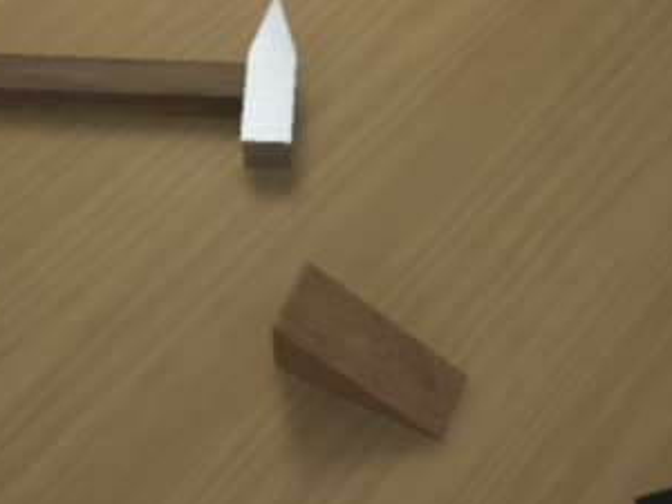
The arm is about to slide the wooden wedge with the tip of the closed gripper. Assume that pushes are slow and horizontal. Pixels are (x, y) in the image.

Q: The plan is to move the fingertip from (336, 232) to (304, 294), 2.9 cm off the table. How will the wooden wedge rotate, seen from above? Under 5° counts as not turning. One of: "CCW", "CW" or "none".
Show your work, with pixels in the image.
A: In the image, it goes mostly down.
The center of mass is at (349, 349). Projected to the push's height, it's at (352, 336).
The push's line passes left of the center of mass.
Pushing down, left of the center of mass, turns it counterclockwise.
Answer: CCW
